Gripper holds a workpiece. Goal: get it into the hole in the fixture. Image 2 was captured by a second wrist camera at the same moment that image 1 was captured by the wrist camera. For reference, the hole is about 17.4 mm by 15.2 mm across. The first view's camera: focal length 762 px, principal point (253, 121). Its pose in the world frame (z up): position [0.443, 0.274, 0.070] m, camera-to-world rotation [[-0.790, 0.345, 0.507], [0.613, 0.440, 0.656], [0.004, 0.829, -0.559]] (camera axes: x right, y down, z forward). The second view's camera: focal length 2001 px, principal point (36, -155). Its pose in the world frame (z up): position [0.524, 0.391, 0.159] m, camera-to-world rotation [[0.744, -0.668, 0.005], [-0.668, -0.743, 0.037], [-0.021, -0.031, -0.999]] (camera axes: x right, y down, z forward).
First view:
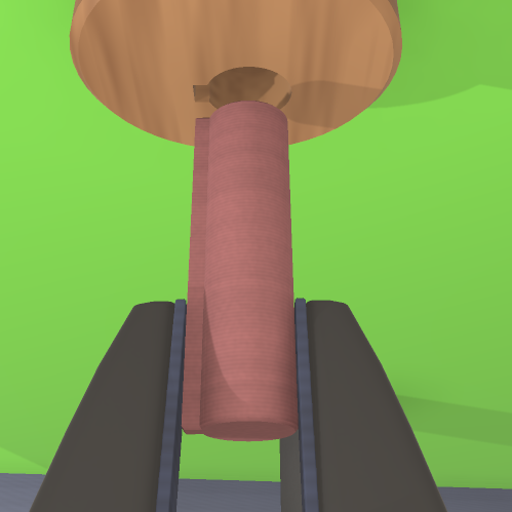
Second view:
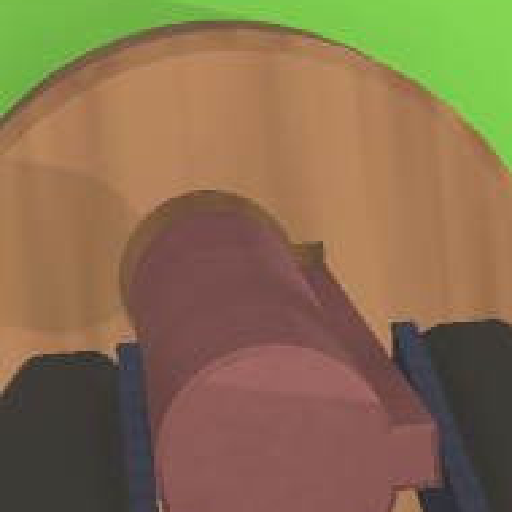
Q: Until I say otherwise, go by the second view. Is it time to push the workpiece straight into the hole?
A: Yes. It's lined up and straight, so slide it straight in.
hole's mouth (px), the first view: (248, 93)
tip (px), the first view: (248, 121)
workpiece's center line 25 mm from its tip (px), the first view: (248, 256)
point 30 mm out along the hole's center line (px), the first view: (248, 249)
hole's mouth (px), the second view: (209, 281)
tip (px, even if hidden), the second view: (215, 294)
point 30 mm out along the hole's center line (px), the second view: (238, 363)
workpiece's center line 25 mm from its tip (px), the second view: (240, 364)
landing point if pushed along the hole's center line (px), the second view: (210, 280)
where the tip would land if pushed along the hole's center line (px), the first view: (248, 93)
